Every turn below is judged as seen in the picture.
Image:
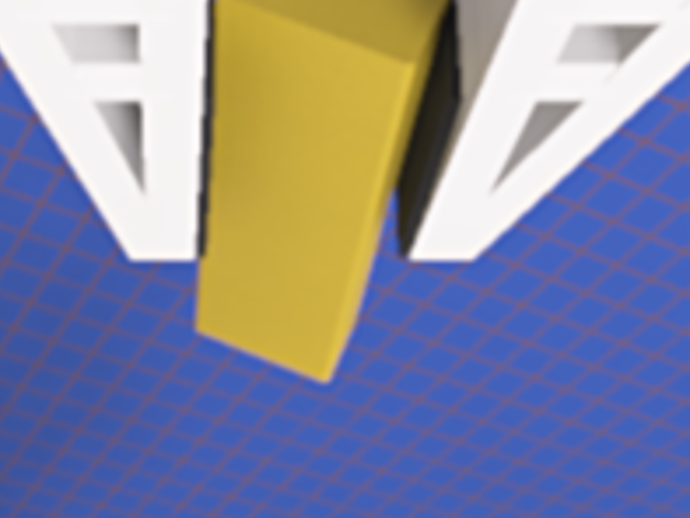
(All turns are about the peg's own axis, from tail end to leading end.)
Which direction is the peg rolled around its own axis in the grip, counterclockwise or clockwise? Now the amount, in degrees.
Clockwise, 24°
